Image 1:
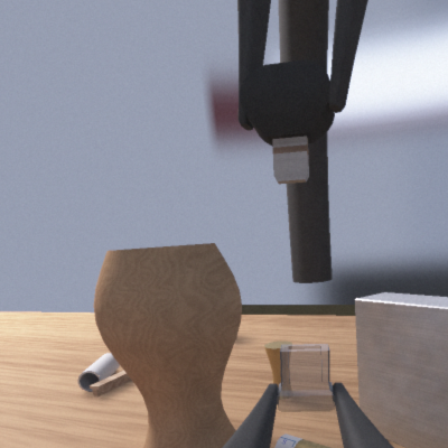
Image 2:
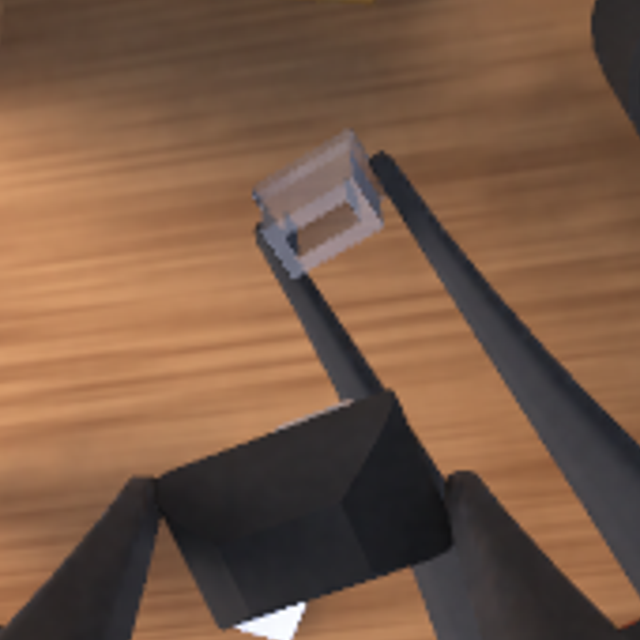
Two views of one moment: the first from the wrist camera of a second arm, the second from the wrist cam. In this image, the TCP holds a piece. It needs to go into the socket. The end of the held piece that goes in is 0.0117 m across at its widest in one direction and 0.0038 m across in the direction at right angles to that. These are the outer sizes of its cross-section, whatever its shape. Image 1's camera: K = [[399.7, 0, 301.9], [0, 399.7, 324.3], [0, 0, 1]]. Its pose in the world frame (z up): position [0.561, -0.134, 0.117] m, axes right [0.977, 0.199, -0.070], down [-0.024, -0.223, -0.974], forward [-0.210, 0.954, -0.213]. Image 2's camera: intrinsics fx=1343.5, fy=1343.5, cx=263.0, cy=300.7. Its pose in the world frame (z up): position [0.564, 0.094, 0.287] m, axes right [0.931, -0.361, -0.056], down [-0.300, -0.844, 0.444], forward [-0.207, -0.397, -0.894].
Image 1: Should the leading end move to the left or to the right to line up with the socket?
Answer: right
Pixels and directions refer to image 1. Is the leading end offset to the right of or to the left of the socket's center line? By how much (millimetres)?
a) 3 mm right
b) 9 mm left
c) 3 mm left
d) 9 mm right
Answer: c
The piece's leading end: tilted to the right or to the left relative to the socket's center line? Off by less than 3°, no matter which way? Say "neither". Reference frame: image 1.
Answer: neither
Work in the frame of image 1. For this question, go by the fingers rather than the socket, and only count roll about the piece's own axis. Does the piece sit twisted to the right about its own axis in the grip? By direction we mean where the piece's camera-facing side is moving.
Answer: yes
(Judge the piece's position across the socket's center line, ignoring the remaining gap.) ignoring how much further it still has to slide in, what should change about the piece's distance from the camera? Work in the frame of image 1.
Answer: make it farther
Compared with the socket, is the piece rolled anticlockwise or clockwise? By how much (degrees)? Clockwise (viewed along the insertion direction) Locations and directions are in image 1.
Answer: clockwise, 8°
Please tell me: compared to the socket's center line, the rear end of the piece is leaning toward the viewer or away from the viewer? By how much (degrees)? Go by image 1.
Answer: away, 9°
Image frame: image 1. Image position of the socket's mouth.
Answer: (304, 347)
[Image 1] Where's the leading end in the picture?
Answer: (291, 181)
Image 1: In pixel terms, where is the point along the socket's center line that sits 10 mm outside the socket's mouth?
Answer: (304, 321)
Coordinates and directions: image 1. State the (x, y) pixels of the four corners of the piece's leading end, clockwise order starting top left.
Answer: (277, 181), (305, 179), (306, 182), (278, 184)
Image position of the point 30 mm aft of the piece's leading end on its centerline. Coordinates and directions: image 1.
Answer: (288, 92)
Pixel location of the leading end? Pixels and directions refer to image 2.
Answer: (319, 422)
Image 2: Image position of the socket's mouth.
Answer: (322, 229)
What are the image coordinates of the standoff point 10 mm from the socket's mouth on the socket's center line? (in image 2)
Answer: (323, 252)
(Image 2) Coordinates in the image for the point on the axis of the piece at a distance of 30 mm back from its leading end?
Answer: (300, 527)
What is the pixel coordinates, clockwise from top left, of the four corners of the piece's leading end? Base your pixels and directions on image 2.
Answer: (281, 424), (348, 399), (358, 420), (290, 445)
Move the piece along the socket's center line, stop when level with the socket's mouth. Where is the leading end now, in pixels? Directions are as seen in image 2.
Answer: (312, 250)
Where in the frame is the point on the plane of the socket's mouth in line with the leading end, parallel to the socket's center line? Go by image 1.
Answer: (295, 349)
